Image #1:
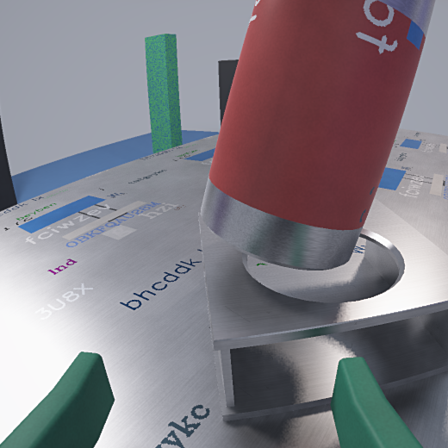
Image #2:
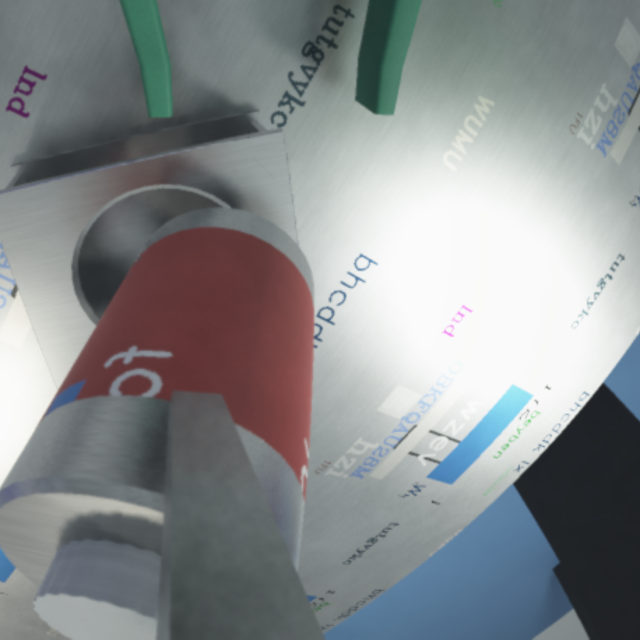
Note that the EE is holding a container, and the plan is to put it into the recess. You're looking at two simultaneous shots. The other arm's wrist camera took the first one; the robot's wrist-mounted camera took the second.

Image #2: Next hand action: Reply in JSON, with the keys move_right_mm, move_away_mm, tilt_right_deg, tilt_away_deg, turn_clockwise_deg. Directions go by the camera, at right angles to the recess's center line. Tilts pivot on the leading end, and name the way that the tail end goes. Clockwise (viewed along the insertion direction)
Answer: {"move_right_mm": -19.6, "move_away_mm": -4.6, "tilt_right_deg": 17, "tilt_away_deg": -1, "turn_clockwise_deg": 0}
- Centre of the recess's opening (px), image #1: (324, 253)
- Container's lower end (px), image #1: (276, 232)
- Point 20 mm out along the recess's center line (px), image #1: (327, 209)
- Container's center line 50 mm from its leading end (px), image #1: (313, 111)
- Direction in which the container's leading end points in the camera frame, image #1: [-0.26, 0.89, 0.37]
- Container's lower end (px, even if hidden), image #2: (224, 288)
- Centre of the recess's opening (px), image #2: (165, 274)
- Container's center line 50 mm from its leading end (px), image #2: (196, 384)
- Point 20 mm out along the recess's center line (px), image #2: (168, 302)
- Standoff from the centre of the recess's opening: 9 mm
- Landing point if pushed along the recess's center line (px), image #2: (220, 275)
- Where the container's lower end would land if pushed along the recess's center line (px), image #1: (275, 253)
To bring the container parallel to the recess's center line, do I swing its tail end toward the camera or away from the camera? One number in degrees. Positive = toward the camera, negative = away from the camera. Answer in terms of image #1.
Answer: 6
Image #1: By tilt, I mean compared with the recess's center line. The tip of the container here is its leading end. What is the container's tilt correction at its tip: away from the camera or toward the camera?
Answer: The tip needs 6° away from the camera.
